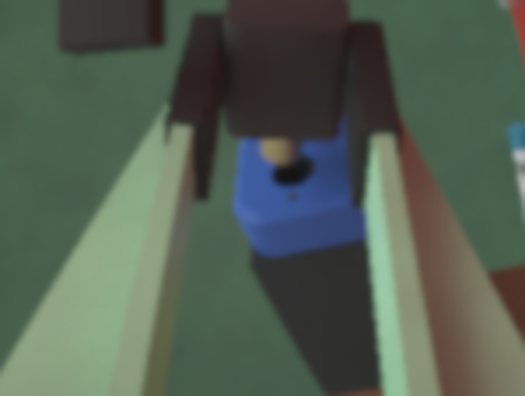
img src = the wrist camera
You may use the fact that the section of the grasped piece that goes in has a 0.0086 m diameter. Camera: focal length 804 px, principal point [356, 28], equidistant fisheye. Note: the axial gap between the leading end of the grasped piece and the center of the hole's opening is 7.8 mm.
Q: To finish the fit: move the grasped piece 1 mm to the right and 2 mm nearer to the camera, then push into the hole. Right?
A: Not yet. That move goes the wrong way. Tilt the grasped piece's tail end 20° to the left, pivoting on its tip. Move the grasped piece 1 mm to the right and 2 mm further from the camera. Then guide it straight in.

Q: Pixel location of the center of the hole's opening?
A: [293, 170]

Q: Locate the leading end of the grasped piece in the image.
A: [281, 151]

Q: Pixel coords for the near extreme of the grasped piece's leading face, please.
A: [287, 163]

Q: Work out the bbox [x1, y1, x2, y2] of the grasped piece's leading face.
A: [261, 140, 301, 164]

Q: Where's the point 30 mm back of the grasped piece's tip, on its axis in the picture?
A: [287, 19]

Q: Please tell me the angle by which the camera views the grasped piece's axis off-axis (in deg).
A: 54°

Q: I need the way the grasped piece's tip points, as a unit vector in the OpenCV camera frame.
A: [-0.08, 0.89, 0.46]

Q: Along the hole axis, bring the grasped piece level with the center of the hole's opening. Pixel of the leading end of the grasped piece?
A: [293, 178]

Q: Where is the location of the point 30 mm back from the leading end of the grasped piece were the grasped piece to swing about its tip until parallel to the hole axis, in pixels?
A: [232, 33]
